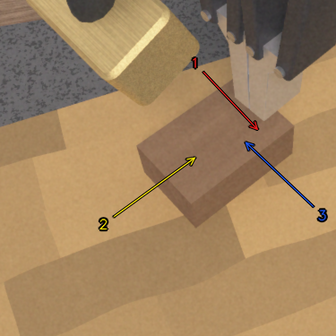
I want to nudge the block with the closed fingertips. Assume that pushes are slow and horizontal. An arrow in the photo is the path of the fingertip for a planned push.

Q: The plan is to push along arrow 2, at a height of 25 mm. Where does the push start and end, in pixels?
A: From (113, 216) to (194, 157)

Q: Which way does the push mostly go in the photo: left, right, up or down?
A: right

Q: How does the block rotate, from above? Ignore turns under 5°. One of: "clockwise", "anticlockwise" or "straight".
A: straight
